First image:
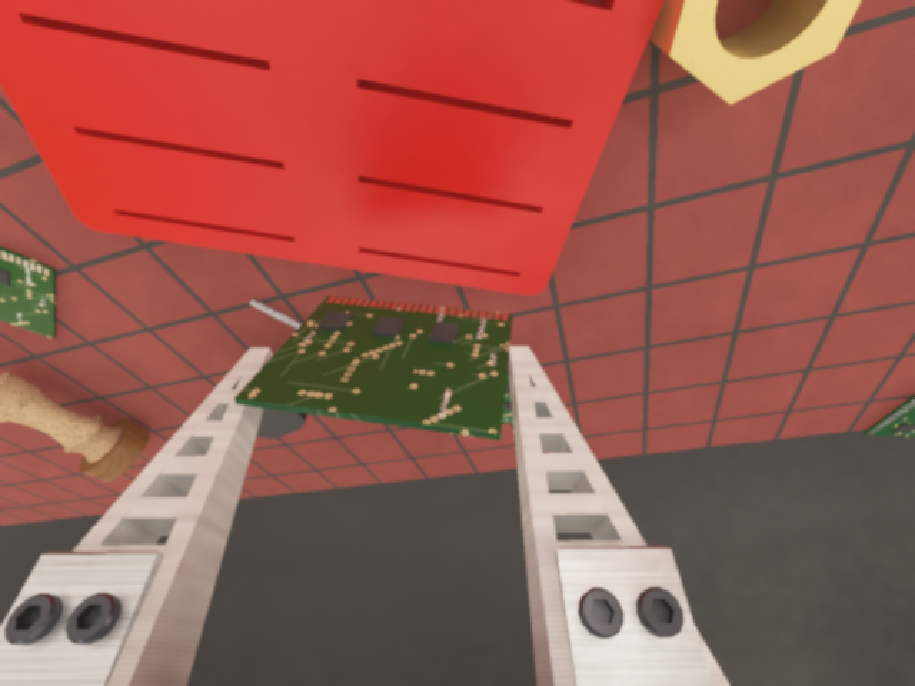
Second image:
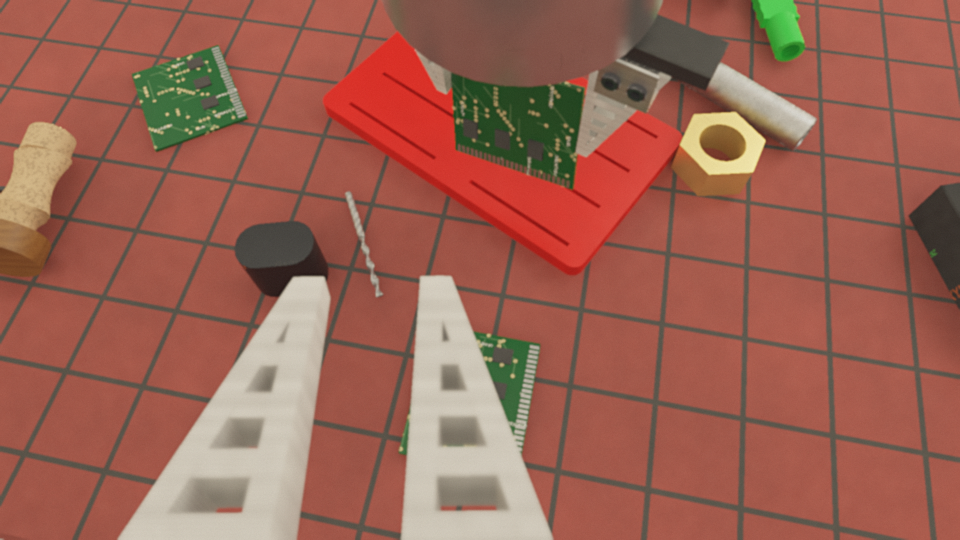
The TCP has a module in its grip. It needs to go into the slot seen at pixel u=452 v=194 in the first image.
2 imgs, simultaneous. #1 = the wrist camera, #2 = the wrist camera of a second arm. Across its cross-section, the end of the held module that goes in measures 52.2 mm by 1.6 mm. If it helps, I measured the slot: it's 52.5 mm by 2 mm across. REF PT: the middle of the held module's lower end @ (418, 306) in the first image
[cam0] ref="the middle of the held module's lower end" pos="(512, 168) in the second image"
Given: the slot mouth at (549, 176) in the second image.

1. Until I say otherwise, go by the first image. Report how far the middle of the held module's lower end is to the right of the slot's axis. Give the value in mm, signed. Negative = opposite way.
-5.7

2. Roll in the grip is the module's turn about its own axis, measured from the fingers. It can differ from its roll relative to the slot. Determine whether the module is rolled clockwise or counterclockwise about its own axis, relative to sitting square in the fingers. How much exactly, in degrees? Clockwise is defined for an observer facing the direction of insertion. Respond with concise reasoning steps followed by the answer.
Across its leading end, its midline runs from (330, 297) to (510, 316)
Square in the fingers, that would run from (331, 299) to (510, 313)
So it's rolled about 1° clockwise
Answer: 1° clockwise

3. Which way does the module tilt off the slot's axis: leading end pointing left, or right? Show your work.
Leading end at (418, 306)
30 mm back along its center line: (385, 372)
If it were straight, that would be at (405, 395)
The difference has a component of 21.6 px left
At about 4.54 px/mm, that's 21.6 / 4.54 = 4.8 mm
Its back end leans asin(4.8 / 30) = 9° that way, so its leading end points right
Answer: Right

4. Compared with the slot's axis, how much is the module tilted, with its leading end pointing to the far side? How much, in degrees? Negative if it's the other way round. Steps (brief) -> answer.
Leading end at (418, 306)
30 mm back along its center line: (385, 372)
If it were straight, that would be at (405, 395)
The difference has a component of 16.6 px to the near side
At about 2.72 px/mm, that's 16.6 / 2.72 = 6.1 mm
Its back end leans asin(6.1 / 30) = 12° that way, so its leading end points to the far side
Answer: 12

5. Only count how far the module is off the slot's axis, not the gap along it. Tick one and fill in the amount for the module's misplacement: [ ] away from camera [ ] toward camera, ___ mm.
Away from camera, 21.1 mm

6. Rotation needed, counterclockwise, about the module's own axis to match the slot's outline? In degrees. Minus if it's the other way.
-9

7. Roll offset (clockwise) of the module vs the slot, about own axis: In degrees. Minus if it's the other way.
-9
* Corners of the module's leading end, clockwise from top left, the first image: (330, 295), (511, 313), (510, 318), (331, 300)
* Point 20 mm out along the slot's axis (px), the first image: (449, 234)
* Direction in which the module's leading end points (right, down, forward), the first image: [0.16, -0.55, 0.82]
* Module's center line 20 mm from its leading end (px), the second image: (513, 127)
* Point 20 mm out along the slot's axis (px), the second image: (553, 148)
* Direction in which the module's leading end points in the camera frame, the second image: [0.02, 0.67, 0.75]
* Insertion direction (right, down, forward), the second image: [0.02, 0.45, 0.89]
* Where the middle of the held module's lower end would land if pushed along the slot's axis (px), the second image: (511, 202)
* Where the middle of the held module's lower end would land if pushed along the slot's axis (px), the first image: (425, 254)
